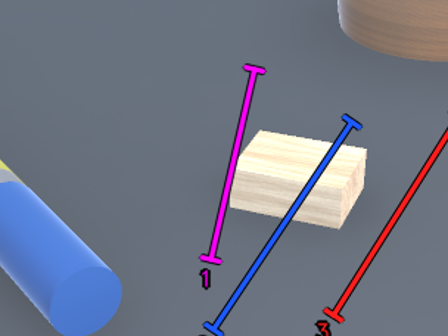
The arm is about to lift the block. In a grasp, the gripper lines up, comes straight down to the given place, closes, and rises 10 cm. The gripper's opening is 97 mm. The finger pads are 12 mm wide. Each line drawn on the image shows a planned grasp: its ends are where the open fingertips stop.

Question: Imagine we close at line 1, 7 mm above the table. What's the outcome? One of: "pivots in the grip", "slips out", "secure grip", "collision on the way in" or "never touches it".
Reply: slips out
